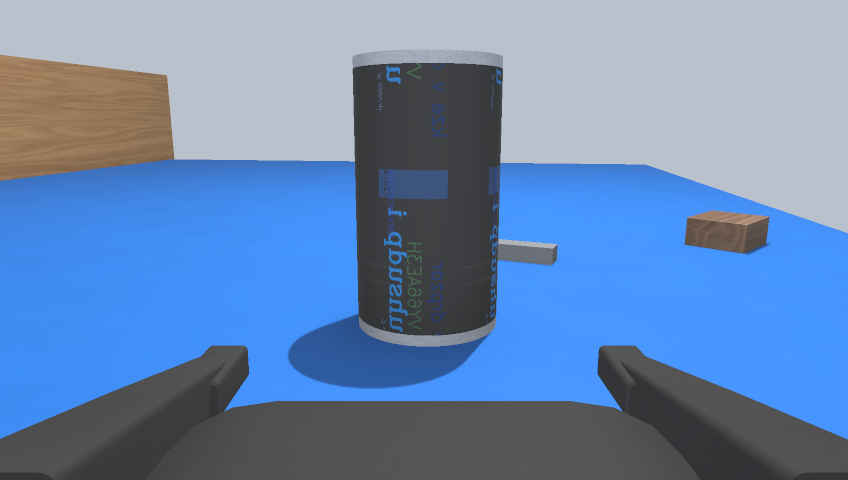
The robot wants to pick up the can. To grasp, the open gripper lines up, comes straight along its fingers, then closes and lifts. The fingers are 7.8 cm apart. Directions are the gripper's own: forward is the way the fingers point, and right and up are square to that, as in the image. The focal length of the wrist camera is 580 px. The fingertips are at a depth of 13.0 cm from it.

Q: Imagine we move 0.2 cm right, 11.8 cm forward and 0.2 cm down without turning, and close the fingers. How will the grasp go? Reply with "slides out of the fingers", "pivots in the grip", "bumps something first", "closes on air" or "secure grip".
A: slides out of the fingers

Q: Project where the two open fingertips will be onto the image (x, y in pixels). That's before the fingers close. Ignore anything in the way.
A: (335, 251) and (519, 251)

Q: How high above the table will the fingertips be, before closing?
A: 4.1 cm
